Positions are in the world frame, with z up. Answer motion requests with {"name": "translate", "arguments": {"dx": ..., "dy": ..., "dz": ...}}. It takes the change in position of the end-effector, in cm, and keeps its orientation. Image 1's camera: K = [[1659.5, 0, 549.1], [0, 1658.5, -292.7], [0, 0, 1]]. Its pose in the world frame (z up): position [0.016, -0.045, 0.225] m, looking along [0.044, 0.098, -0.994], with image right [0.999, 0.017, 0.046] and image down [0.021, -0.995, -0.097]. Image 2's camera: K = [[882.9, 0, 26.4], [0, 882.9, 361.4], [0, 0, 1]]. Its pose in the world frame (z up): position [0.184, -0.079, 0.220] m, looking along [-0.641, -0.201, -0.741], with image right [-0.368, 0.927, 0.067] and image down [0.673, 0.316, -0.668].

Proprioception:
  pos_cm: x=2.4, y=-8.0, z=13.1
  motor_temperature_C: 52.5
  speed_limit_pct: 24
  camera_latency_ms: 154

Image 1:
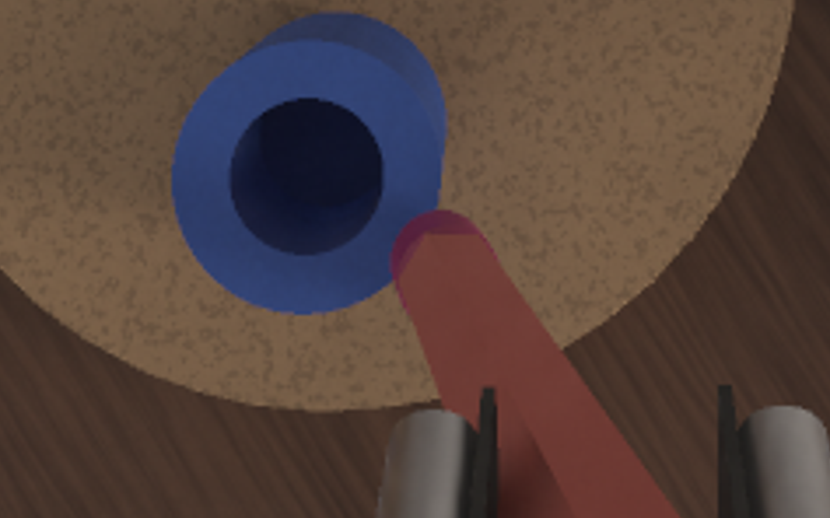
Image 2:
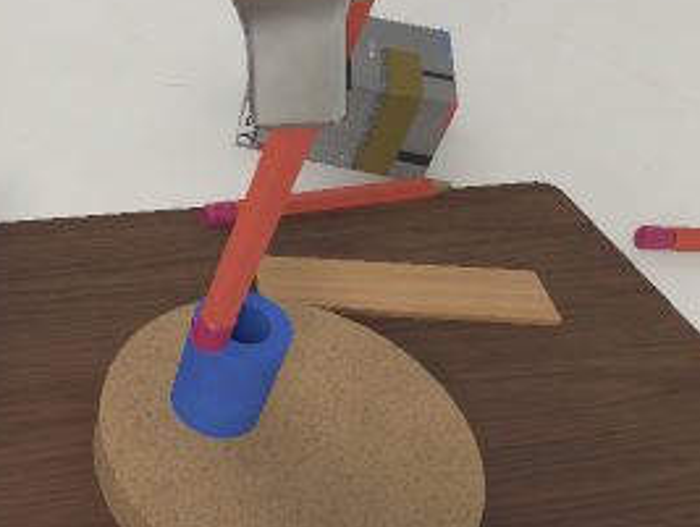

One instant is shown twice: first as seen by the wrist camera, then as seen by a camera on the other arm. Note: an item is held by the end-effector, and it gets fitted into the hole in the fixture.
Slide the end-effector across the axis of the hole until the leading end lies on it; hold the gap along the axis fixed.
{"name": "translate", "arguments": {"dx": -1.4, "dy": 0.7, "dz": 0.0}}

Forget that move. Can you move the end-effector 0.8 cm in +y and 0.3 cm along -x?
{"name": "translate", "arguments": {"dx": -0.3, "dy": 0.8, "dz": 0.0}}
